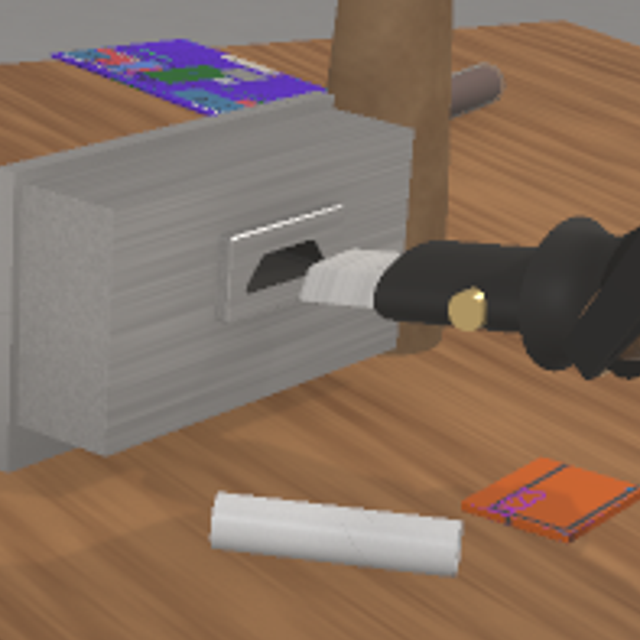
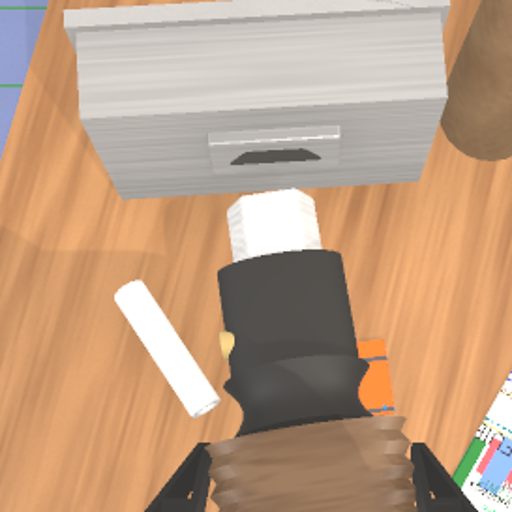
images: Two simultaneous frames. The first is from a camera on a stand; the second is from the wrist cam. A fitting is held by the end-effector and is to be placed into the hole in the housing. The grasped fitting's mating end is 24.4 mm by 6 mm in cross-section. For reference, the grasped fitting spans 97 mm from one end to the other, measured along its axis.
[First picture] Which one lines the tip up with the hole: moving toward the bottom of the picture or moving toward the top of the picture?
Down
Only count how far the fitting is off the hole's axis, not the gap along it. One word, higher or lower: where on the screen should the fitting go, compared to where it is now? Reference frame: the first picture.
lower
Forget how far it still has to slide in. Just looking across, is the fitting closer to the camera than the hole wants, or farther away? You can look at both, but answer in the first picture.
closer
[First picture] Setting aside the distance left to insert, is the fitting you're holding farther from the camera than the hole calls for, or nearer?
Nearer
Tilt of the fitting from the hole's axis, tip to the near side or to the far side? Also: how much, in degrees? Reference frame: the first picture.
Near side, 1 deg
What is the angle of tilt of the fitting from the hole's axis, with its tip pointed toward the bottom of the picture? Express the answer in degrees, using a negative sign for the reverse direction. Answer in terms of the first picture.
10
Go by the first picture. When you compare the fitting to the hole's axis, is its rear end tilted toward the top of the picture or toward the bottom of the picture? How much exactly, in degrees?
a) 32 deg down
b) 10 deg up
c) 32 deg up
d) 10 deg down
b
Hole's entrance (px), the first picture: (287, 264)
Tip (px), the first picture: (331, 271)
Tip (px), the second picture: (269, 198)
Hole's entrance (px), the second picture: (275, 156)
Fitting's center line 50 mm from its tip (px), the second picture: (295, 368)
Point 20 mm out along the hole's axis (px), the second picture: (280, 225)
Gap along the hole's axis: 12.8 mm
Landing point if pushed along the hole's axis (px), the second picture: (265, 153)
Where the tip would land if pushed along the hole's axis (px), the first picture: (280, 256)
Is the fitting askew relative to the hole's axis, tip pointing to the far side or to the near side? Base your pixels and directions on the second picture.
Far side
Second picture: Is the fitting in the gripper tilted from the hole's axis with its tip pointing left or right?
Left
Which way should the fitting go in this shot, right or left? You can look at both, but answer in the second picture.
It should go right.
